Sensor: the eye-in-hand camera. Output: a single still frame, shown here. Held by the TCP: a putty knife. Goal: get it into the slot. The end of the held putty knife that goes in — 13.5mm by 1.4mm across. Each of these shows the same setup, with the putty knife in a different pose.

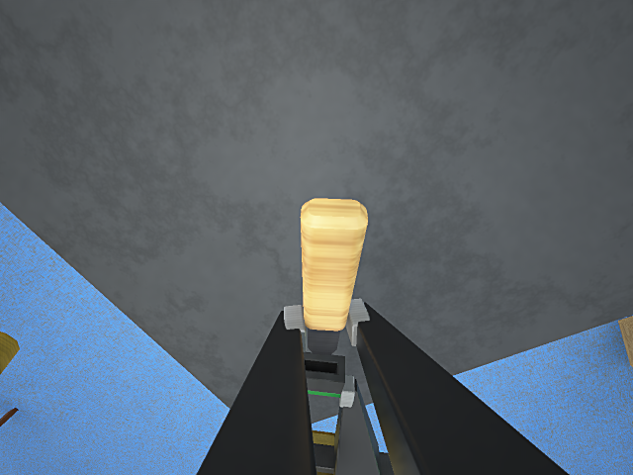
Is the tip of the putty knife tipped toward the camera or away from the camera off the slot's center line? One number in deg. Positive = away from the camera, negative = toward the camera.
-1
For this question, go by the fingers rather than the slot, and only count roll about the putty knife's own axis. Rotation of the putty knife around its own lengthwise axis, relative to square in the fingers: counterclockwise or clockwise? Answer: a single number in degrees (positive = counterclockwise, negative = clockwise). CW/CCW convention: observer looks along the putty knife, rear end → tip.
-10

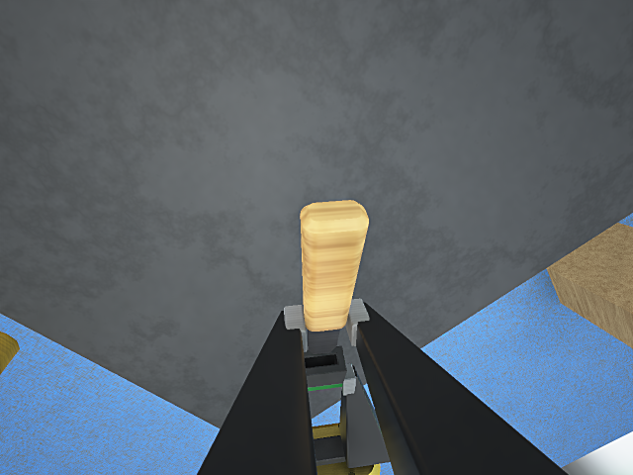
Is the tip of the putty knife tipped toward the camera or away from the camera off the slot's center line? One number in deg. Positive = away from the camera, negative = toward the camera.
0
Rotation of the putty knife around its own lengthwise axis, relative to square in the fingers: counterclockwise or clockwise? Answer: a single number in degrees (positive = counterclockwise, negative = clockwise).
0

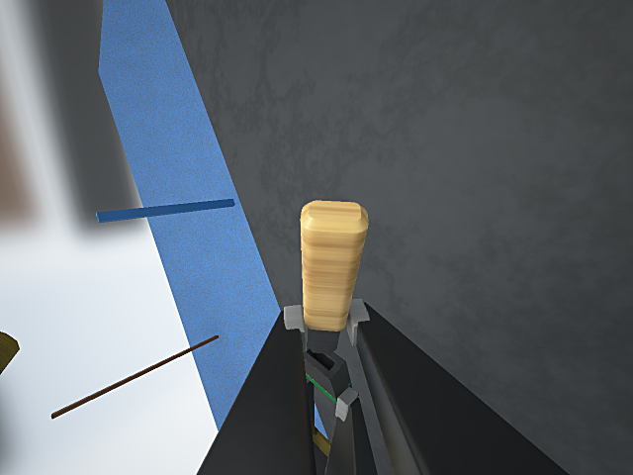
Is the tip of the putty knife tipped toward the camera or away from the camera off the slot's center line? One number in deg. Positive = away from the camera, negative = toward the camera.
+14
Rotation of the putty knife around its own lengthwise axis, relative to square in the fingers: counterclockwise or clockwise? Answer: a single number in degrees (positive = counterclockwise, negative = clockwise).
-11

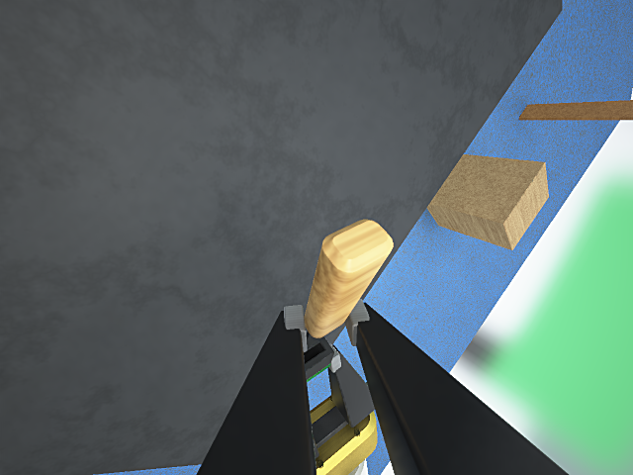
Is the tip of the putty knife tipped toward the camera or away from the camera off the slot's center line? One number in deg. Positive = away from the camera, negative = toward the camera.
+5
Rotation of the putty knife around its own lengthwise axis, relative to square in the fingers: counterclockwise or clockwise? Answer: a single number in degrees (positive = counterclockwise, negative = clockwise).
+26

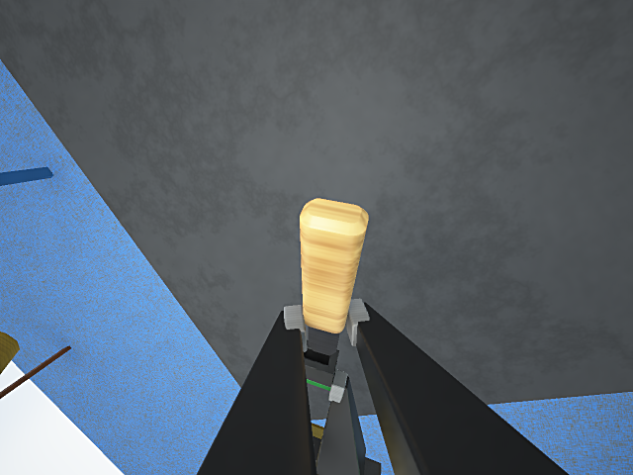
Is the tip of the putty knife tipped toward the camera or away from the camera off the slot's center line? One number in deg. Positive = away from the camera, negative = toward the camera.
0
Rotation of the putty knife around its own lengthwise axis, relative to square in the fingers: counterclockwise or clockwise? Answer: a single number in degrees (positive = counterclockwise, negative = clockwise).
-23

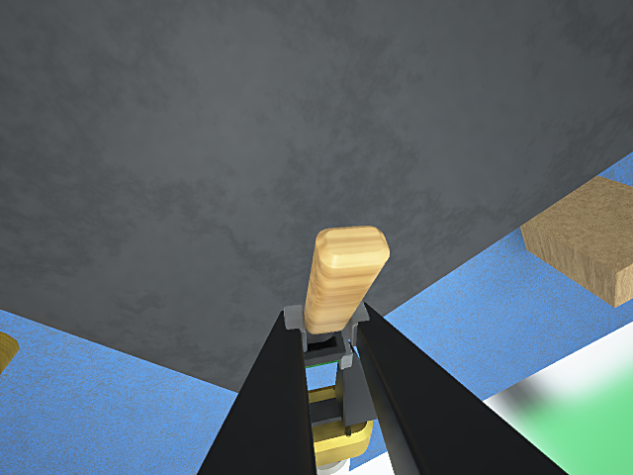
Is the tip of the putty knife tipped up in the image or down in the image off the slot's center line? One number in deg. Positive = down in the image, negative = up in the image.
+1
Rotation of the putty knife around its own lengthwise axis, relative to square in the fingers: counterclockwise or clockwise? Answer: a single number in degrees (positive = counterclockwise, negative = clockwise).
+2

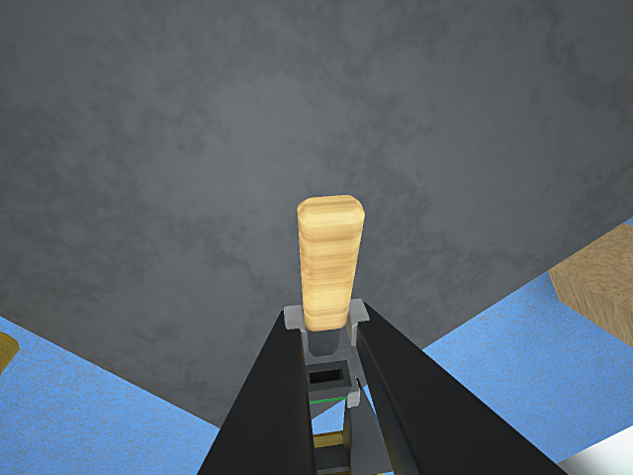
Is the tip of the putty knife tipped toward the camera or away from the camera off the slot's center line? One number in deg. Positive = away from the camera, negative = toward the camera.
-3
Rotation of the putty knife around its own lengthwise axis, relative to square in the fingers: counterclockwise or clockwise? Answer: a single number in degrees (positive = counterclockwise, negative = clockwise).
0

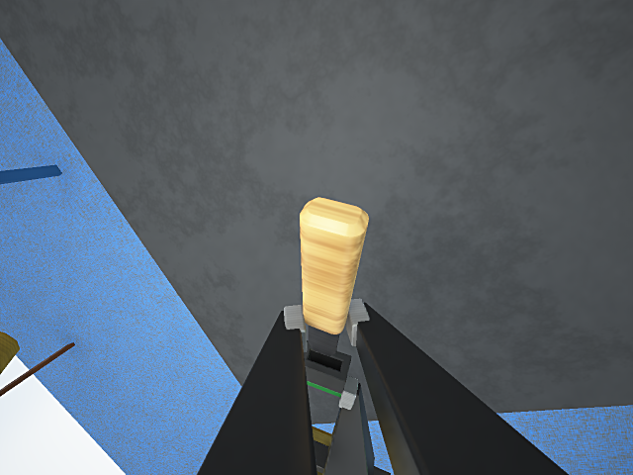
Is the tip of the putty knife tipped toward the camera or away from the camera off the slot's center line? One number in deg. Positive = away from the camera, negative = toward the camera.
0
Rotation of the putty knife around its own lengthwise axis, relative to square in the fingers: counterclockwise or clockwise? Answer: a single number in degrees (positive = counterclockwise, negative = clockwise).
-29
